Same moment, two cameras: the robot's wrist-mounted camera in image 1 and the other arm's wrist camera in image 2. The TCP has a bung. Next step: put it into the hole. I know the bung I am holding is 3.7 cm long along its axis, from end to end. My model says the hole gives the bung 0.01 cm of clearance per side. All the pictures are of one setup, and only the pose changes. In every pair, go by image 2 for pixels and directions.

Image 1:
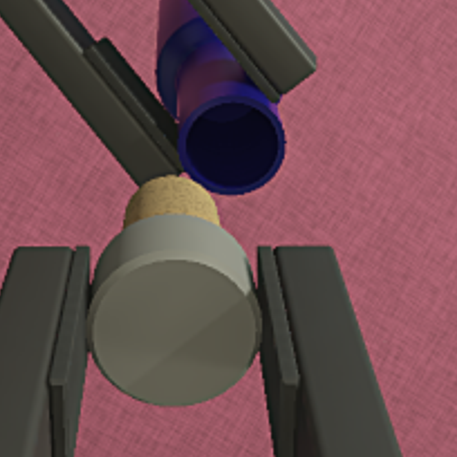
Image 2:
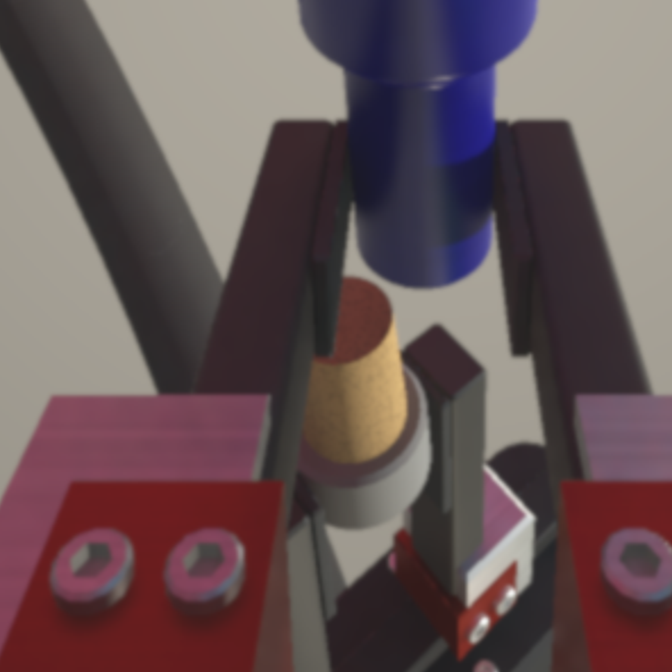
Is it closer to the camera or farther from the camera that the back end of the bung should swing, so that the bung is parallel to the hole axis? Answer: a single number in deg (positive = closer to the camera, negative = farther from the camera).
-1.2
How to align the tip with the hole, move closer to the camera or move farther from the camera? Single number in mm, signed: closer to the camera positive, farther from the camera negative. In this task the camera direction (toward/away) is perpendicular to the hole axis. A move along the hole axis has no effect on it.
-1
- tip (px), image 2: (341, 318)
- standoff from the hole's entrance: 17 mm

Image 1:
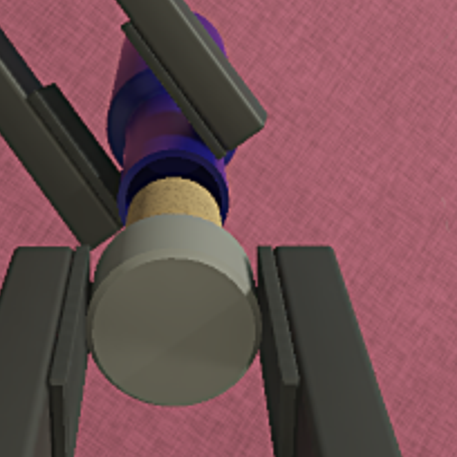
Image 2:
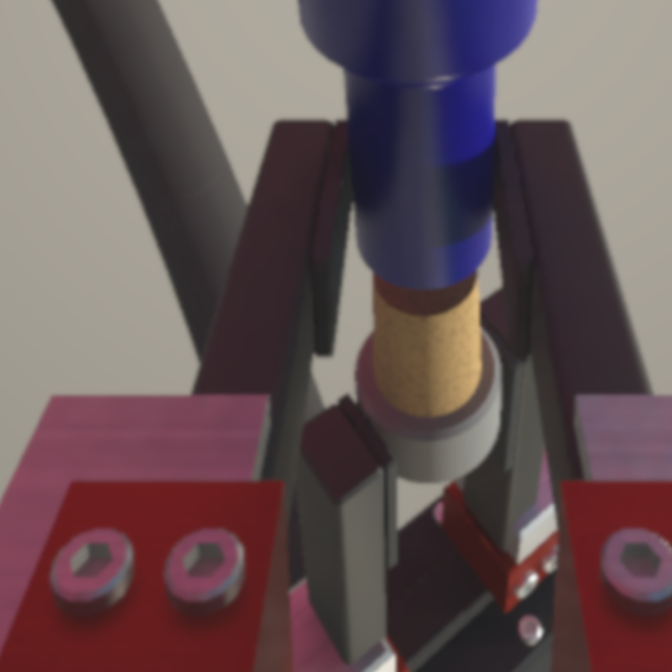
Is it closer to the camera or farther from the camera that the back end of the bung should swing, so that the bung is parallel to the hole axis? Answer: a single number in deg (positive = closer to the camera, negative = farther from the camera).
0.0
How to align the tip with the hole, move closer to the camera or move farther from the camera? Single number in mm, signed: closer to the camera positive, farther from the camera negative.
0
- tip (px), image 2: (424, 271)
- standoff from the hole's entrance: 9 mm

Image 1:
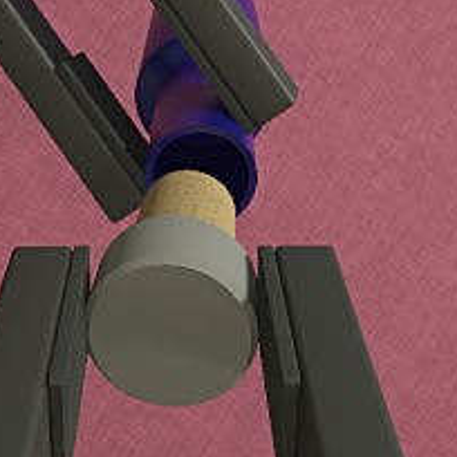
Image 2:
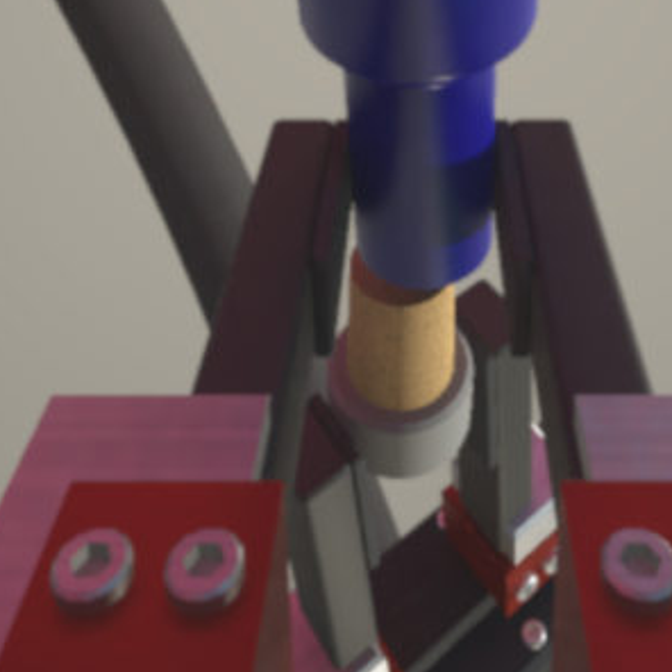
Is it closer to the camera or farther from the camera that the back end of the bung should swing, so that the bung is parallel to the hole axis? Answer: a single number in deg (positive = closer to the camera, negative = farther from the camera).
-1.3
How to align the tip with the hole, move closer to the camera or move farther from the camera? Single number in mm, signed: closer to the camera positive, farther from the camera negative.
1
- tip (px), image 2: (402, 262)
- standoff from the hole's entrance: 8 mm

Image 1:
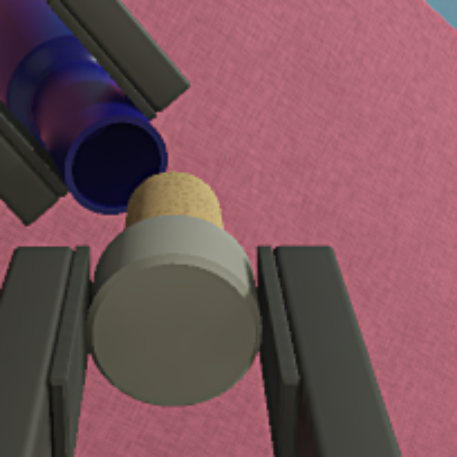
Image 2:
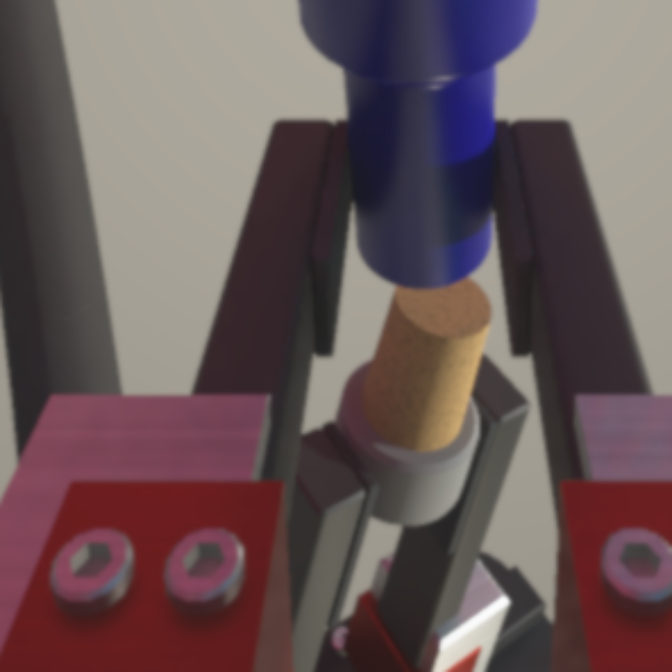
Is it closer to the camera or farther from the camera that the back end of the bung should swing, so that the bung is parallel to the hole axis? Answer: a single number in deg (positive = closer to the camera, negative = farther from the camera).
-10.7
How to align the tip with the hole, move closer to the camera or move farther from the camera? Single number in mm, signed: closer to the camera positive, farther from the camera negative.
4
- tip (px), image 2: (443, 300)
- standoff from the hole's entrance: 21 mm

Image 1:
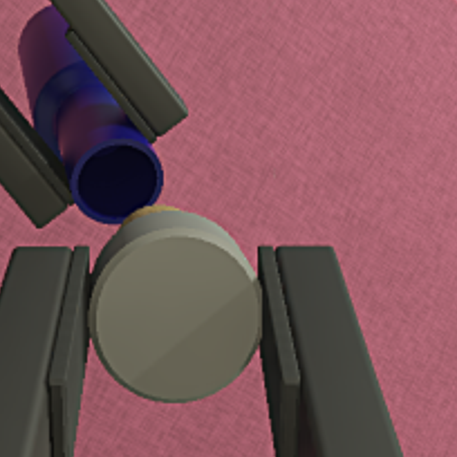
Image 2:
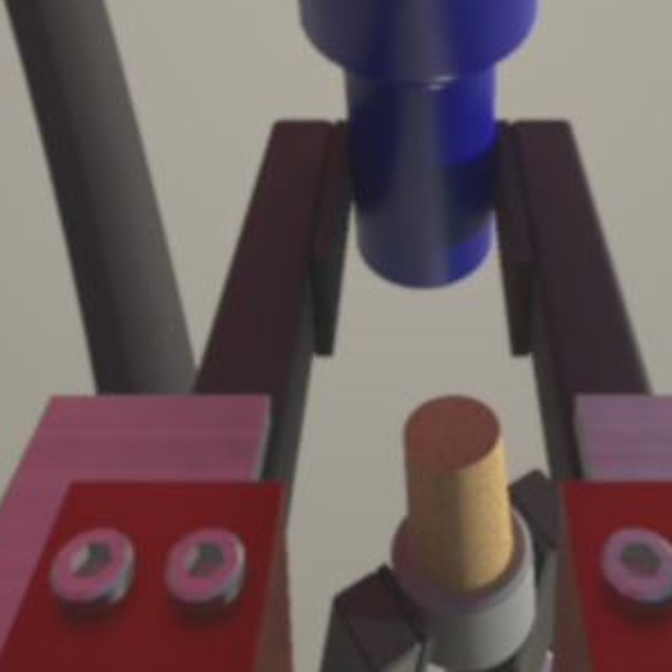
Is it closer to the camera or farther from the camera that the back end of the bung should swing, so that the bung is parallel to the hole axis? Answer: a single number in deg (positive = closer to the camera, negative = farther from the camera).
-16.1
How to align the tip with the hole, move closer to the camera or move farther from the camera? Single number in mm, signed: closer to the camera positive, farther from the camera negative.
-4
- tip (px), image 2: (451, 430)
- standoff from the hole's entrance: 42 mm
